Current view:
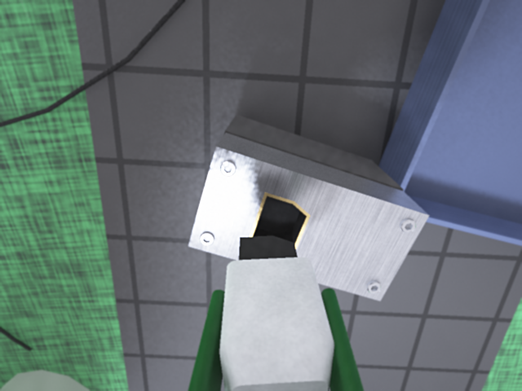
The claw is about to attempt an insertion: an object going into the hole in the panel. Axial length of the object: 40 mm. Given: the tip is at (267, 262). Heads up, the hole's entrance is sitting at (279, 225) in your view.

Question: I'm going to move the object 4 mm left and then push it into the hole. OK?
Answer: No. That move goes the wrong way. Tilt the object's rear end 3° left and 6° closer to the camera, pivoting on its tip. Twist it 20° clockwise, as seen from its rear end. Move the object 4 mm right. Then slide it straight in.

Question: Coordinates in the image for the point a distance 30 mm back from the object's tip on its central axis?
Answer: (275, 359)

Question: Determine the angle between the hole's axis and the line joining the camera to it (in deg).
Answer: 27°

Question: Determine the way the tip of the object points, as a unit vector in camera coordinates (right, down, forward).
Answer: [-0.05, -0.46, 0.89]

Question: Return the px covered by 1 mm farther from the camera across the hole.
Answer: 2.6

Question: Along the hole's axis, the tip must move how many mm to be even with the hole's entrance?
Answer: 22 mm

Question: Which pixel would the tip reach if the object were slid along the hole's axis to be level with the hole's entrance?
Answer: (268, 225)

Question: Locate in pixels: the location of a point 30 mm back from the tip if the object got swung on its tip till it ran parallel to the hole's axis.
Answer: (267, 348)
